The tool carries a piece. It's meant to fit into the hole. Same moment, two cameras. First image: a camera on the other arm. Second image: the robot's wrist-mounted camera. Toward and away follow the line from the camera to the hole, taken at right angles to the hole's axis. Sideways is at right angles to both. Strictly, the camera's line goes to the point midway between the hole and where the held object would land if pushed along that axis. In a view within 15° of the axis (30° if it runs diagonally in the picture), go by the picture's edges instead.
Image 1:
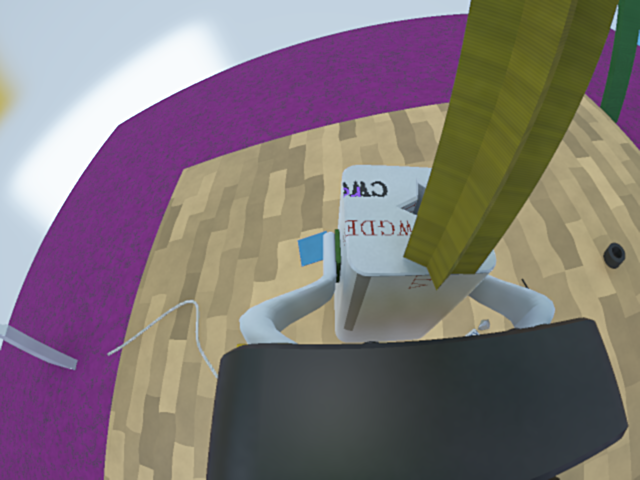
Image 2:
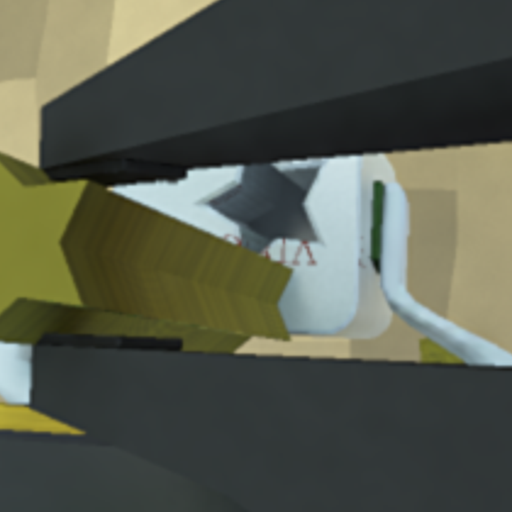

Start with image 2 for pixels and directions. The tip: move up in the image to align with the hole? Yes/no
Yes
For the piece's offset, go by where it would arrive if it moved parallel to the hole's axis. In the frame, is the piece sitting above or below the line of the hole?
Below
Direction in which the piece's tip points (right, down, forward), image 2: [0.37, 0.08, 0.92]
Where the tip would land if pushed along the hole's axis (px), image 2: x=245, y=304
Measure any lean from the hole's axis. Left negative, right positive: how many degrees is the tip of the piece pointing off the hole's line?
2°
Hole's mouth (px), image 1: x=436, y=207
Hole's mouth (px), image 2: x=266, y=203
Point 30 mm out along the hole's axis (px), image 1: x=472, y=120
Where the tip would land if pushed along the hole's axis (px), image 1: x=439, y=257
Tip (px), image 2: x=244, y=304
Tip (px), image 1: x=440, y=255
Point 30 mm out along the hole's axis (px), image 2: x=229, y=181
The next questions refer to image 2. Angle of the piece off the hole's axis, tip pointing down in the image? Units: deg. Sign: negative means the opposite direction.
1
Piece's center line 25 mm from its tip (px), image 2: x=204, y=293
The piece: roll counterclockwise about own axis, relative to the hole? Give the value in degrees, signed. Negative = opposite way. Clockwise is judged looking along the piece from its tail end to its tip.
0
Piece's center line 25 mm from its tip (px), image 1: x=476, y=184
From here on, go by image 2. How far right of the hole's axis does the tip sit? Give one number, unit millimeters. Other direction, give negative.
-3.7
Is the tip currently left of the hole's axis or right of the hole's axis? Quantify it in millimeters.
3.7 mm left
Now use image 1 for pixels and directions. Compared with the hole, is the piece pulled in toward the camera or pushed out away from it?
Pulled in
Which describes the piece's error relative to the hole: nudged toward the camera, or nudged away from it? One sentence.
It's nudged toward the camera.
